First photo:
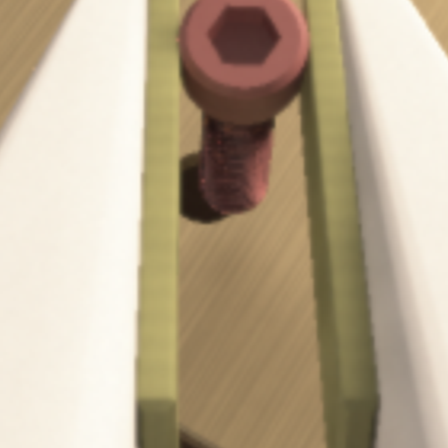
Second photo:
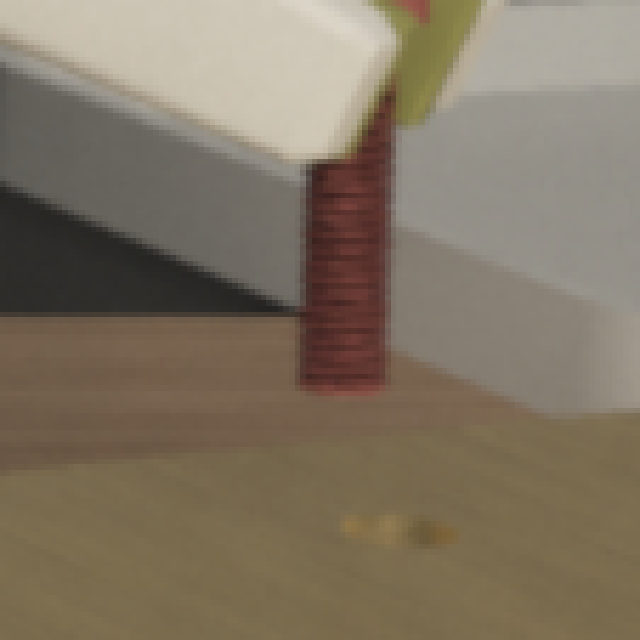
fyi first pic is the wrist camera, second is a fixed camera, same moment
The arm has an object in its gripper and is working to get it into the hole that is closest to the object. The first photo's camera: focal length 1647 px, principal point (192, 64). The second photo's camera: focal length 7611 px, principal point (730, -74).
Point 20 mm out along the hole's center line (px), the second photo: (428, 220)
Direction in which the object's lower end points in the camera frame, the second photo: [-0.04, 0.99, 0.16]
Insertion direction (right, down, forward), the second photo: [-0.09, 0.98, 0.18]
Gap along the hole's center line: 9.1 mm
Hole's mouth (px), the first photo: (205, 186)
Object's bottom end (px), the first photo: (233, 184)
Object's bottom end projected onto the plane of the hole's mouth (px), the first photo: (231, 225)

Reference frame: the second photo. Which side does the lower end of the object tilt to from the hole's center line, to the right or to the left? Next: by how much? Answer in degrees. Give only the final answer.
Right, 3°
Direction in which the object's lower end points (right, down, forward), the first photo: [0.00, 0.43, 0.90]
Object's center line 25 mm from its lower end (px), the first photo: (242, 57)
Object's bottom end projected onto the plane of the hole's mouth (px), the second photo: (329, 528)
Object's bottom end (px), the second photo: (341, 387)

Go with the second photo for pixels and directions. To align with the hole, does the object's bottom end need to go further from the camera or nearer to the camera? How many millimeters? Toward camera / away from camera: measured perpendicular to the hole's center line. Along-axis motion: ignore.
Further, 0.8 mm
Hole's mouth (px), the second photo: (400, 530)
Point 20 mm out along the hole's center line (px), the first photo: (207, 85)

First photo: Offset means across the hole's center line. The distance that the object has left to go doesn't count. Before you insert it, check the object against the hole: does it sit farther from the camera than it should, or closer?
Closer
